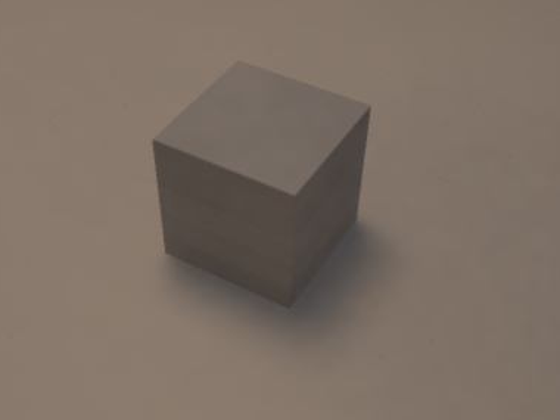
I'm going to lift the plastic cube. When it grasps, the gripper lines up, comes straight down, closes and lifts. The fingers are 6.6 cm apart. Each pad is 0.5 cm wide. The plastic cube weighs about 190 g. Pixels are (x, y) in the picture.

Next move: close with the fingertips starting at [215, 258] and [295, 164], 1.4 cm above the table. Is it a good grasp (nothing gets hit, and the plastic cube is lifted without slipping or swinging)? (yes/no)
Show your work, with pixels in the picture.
Way in: clear.
The fingers overlap it by 4.6 cm from their tips.
Width at the pads: 5.9 cm
Once gripped, the pads press on it head-on.
Weight: about 190 g
Center of mass: [263, 182], 0.3 cm horizontally from the middle of where it's gripped
The pads can hold that.
Answer: yes
